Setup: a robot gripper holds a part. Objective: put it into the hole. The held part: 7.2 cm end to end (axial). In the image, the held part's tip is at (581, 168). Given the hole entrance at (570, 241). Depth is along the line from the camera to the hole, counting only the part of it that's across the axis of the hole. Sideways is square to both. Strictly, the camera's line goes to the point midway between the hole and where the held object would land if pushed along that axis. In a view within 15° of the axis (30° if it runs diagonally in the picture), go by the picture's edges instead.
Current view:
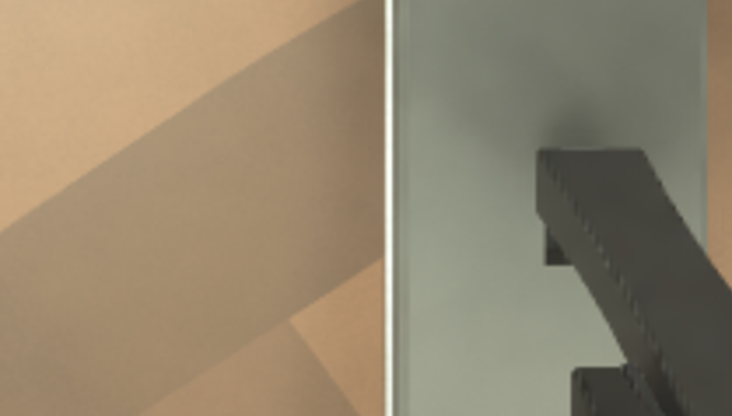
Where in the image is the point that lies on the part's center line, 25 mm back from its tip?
(635, 253)
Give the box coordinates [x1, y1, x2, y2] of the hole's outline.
[545, 216, 594, 266]
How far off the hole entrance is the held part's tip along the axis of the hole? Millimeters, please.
0.7 mm
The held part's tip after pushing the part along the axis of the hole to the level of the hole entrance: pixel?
(580, 166)
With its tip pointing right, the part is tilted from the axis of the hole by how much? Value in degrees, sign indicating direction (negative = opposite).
1
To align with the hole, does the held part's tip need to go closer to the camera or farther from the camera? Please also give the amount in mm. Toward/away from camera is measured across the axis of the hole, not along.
7.4 mm farther
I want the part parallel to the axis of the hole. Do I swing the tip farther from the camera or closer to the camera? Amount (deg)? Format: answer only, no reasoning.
1° closer
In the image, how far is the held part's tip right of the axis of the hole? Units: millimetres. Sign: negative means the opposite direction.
6.0
